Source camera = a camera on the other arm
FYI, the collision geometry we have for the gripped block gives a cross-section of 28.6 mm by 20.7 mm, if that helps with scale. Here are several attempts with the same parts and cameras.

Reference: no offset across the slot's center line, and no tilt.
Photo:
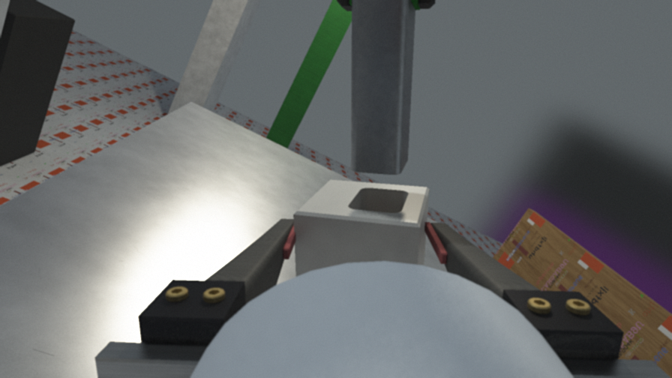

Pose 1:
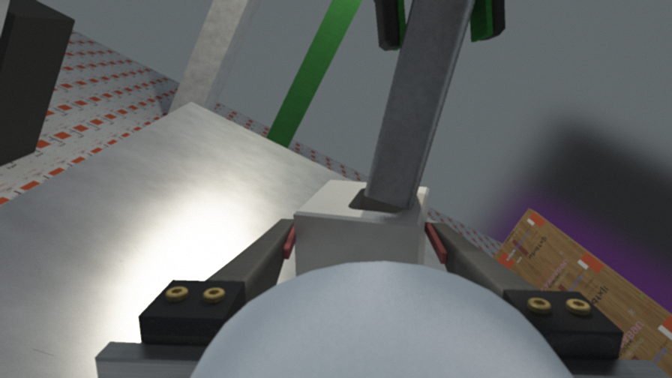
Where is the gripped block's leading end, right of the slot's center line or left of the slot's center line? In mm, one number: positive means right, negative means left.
5
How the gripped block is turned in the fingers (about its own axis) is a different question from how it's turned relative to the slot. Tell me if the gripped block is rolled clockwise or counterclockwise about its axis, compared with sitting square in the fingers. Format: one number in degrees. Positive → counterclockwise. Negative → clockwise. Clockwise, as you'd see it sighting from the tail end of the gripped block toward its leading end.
-23
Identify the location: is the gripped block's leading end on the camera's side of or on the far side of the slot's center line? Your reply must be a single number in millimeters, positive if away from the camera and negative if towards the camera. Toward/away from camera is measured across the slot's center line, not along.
-1
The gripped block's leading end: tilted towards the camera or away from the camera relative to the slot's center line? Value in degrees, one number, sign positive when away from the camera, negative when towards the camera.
2
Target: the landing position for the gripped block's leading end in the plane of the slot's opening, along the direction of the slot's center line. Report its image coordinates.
(391, 200)
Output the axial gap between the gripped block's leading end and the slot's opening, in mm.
4

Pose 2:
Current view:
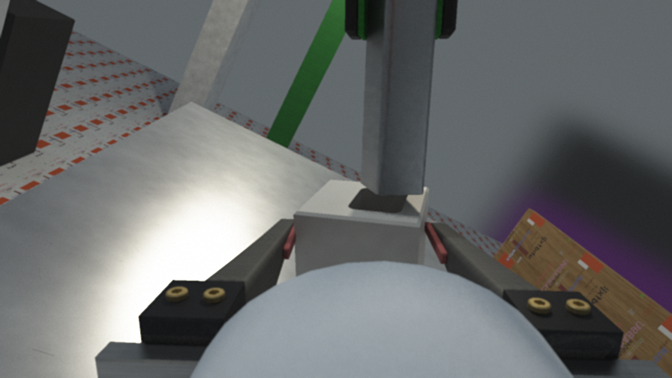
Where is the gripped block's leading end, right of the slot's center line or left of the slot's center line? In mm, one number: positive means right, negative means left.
4
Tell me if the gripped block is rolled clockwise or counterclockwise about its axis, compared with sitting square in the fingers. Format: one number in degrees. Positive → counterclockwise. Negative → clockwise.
22
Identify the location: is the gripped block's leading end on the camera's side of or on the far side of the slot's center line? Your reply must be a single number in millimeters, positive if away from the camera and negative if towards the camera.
0
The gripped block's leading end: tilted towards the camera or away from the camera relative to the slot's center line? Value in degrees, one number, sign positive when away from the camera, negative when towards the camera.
-6
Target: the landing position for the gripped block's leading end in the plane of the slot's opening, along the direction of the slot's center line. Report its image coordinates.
(389, 199)
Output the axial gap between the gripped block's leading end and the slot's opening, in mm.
5

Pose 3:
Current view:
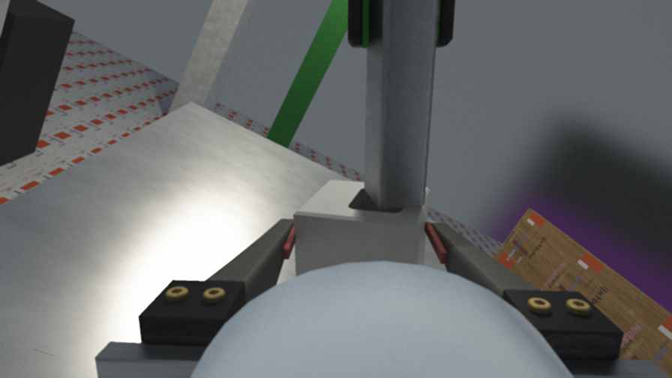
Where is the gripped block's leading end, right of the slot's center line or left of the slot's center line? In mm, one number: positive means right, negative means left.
6
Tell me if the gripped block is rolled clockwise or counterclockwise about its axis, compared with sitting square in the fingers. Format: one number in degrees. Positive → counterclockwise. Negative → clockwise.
12
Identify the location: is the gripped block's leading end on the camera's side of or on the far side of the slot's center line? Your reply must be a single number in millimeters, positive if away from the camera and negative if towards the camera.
1
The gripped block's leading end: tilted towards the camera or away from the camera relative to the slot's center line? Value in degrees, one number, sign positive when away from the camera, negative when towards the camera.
1
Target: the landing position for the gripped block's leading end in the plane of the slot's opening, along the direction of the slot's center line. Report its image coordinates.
(392, 198)
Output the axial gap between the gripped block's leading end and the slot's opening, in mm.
2

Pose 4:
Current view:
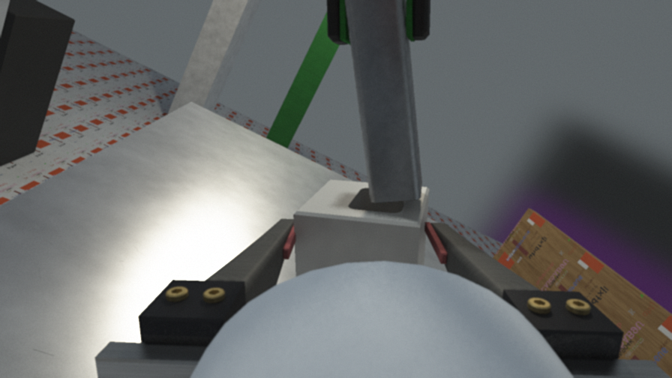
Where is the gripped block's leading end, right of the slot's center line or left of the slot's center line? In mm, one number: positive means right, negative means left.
8
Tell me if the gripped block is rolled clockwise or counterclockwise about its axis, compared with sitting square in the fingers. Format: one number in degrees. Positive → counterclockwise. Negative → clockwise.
4
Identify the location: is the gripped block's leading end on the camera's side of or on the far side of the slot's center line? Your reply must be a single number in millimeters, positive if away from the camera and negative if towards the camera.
-1
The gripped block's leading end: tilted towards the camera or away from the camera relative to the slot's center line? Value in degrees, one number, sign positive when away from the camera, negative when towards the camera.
-2
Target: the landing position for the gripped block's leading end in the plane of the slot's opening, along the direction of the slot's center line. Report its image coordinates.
(397, 200)
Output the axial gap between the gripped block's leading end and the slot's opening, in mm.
4

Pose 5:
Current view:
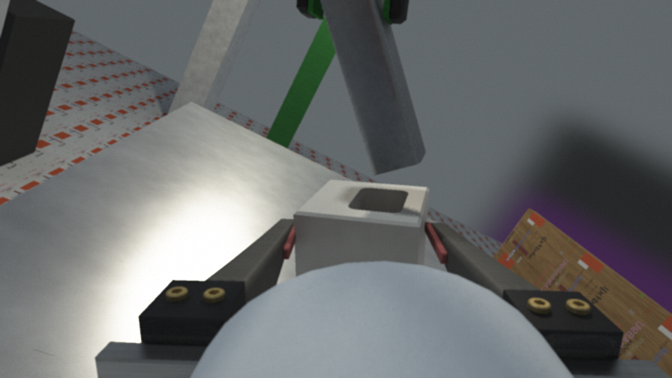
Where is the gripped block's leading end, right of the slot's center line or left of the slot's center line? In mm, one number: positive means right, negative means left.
9
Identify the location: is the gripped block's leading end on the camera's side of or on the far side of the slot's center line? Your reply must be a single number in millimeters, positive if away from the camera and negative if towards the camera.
4
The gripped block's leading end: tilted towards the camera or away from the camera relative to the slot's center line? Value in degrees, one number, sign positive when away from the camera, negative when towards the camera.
-6
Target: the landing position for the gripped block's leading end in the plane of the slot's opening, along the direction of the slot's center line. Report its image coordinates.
(399, 197)
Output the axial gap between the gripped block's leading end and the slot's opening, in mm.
16

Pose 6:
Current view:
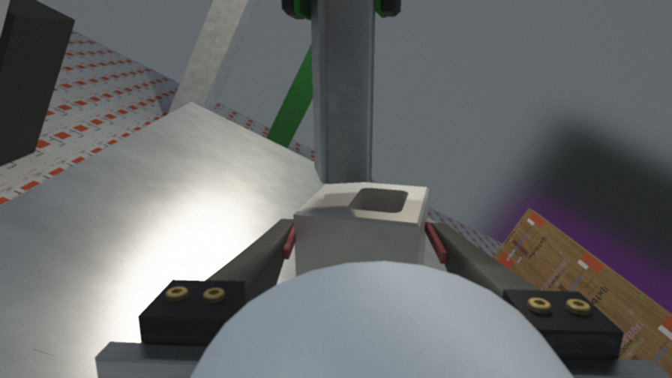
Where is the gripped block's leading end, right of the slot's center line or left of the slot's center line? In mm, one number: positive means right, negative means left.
-17
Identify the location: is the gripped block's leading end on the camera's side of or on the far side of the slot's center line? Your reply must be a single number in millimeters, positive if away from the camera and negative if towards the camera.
-3
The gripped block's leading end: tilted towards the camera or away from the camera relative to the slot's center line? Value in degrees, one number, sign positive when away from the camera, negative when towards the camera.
0
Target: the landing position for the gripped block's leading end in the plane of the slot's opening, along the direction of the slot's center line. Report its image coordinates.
(341, 201)
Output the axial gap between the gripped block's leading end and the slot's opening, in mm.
13

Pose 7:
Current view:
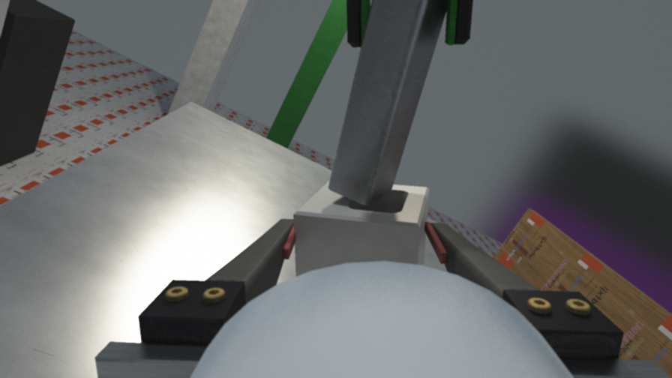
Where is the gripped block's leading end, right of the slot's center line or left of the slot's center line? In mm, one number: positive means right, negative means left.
-8
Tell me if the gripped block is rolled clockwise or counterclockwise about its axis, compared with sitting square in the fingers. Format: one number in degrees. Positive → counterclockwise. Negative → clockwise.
-21
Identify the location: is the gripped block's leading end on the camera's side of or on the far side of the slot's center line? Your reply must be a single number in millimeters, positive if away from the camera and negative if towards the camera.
3
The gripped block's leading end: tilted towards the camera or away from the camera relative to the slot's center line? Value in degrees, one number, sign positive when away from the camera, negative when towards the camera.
5
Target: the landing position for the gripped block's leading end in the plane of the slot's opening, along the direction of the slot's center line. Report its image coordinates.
(360, 196)
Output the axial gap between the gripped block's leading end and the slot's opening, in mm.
4
